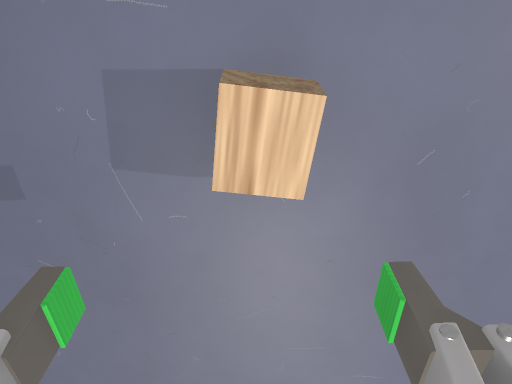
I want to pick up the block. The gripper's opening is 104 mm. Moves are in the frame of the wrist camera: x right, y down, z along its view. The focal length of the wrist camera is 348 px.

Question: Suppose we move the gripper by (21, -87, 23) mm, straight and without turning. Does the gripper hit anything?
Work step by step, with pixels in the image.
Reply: Path of the gripper's tip: (228, 285) to (283, 60)
Height above the table: 85 mm to 21 mm
Nothing is in the way.
Answer: No

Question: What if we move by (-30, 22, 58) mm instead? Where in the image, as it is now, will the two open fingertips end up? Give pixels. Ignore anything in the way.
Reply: (77, 299) and (279, 296)

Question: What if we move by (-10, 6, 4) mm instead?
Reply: (55, 300) and (344, 295)

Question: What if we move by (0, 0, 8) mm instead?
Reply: (89, 282) and (370, 278)
